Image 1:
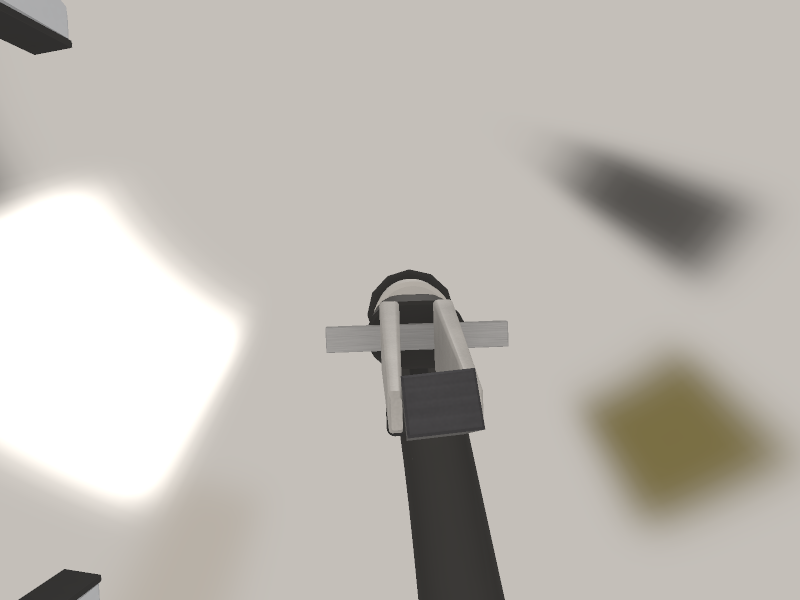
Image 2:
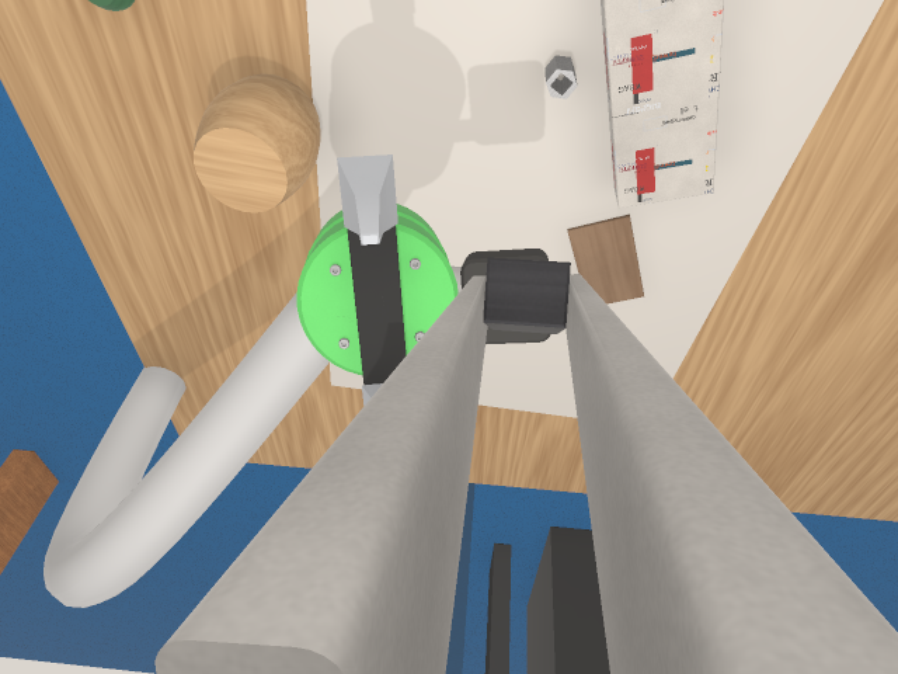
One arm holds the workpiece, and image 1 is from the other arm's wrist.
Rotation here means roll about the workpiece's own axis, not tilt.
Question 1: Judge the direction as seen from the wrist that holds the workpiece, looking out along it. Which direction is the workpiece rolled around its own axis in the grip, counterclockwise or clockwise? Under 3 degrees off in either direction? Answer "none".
Clockwise
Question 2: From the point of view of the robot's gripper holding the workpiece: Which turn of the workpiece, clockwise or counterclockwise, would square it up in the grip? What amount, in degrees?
Counterclockwise, 4 degrees
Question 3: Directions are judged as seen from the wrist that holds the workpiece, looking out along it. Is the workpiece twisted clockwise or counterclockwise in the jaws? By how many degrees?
Clockwise, 4 degrees
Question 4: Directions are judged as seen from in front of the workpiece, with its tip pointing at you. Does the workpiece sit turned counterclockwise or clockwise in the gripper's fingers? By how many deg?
Counterclockwise, 4 degrees
